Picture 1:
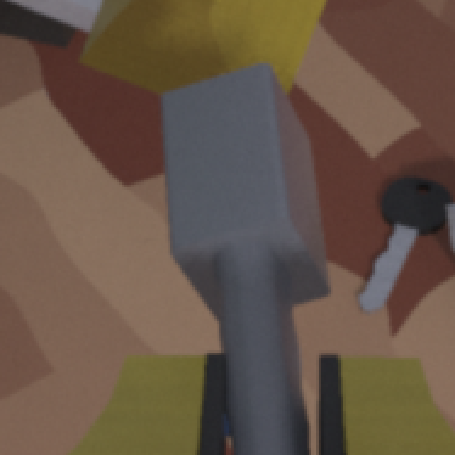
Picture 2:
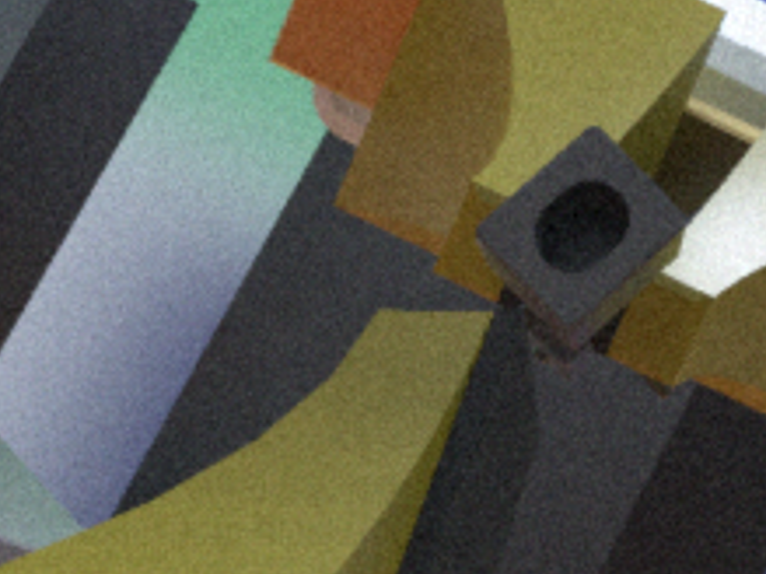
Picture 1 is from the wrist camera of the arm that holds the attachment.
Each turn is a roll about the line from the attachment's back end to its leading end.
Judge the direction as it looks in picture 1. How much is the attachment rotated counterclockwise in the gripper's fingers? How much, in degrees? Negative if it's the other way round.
20

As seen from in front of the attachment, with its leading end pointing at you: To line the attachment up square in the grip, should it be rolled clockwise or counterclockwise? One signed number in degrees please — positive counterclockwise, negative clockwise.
20
